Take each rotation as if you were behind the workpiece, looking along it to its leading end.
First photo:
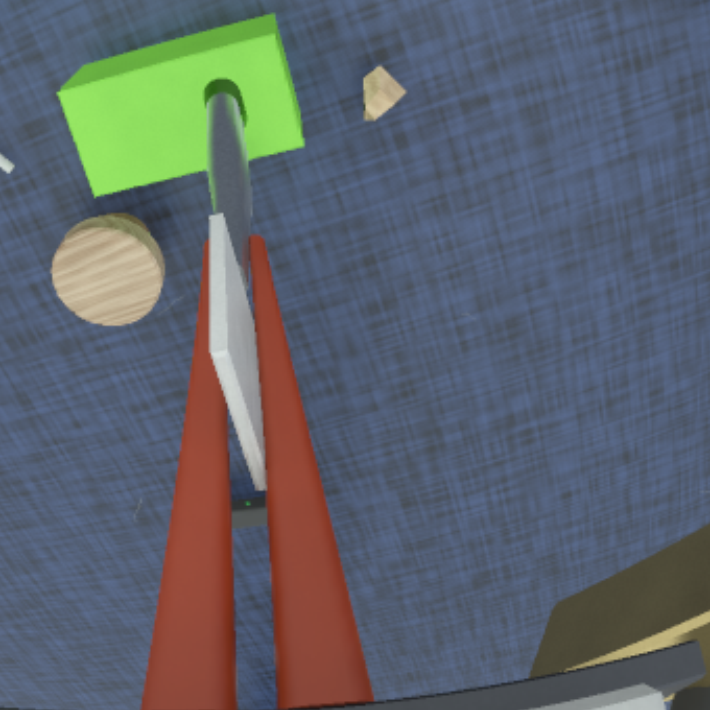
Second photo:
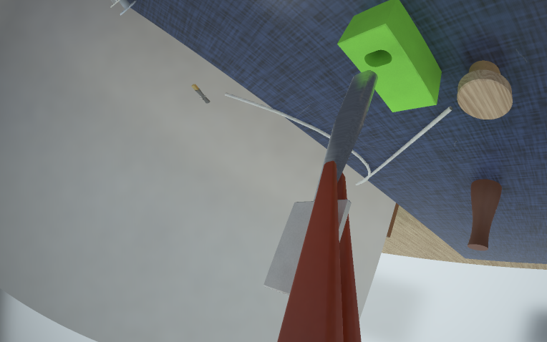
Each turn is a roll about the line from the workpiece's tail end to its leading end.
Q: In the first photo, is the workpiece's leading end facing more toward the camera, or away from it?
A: away
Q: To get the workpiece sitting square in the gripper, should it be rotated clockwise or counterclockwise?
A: clockwise
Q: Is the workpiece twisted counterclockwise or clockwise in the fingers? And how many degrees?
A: counterclockwise, 10.5 deg
